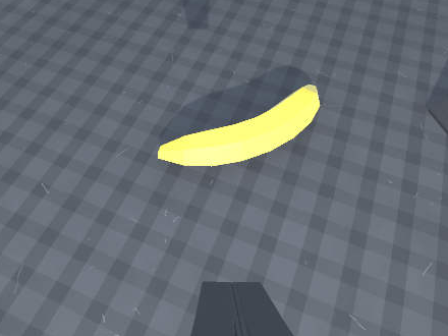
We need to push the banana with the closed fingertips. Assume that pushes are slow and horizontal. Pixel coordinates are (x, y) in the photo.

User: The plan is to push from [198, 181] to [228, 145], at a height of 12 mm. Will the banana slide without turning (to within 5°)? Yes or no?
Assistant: No
